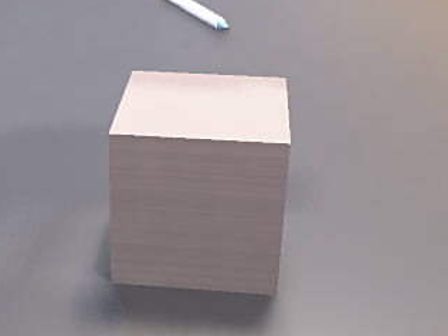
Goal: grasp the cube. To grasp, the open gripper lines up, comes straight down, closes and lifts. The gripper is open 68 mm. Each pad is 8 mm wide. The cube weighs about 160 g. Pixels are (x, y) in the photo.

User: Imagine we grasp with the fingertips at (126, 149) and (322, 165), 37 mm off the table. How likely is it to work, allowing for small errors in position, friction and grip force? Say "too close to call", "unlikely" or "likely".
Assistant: too close to call
